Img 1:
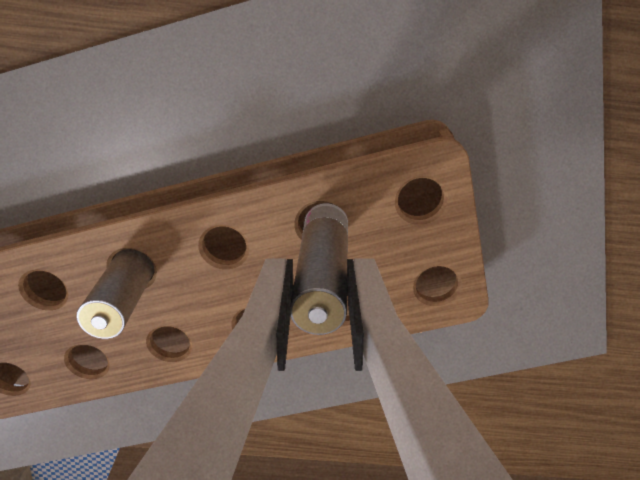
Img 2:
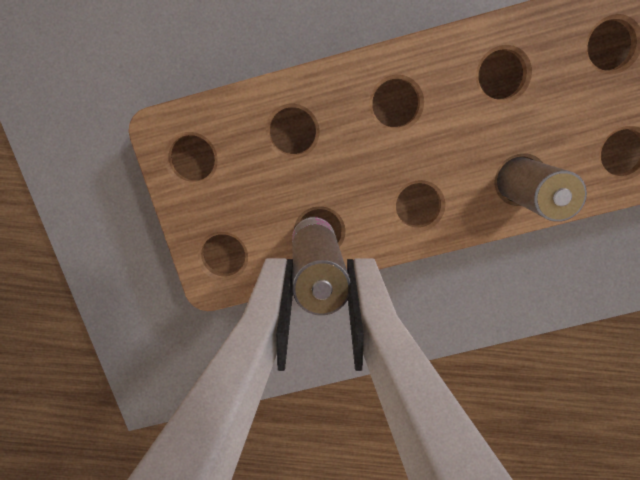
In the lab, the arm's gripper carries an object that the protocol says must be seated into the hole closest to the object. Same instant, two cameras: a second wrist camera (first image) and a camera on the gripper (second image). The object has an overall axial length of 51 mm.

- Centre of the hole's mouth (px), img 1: (320, 224)
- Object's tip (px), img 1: (326, 222)
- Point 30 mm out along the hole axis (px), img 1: (320, 271)
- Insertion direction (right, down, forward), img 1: [0.00, -0.47, 0.88]
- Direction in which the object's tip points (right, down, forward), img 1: [0.05, -0.48, 0.88]
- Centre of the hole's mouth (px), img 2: (319, 231)
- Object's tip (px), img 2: (313, 238)
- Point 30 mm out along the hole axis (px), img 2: (319, 258)
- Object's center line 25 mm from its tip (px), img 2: (317, 259)
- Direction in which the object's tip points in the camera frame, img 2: [-0.05, -0.25, 0.97]
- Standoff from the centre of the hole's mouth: 0.2 cm
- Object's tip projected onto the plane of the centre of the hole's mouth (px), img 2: (313, 236)
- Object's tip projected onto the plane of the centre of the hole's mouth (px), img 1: (326, 220)
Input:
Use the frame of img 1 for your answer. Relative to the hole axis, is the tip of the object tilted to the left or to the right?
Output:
Right
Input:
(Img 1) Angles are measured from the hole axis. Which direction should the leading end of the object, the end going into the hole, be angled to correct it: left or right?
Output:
left
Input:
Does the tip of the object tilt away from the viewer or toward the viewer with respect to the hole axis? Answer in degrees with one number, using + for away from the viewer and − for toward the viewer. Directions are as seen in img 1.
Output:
-1
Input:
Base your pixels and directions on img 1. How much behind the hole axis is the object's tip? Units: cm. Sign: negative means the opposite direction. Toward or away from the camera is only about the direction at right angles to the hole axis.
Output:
-0.2
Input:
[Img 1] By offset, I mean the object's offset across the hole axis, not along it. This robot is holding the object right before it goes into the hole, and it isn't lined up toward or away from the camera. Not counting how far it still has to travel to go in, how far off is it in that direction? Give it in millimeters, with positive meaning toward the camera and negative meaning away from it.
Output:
+2 mm
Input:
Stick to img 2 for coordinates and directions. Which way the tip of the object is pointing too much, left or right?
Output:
It points too much to the left.
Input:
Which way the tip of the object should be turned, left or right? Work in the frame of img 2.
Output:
It should be turned to the right.
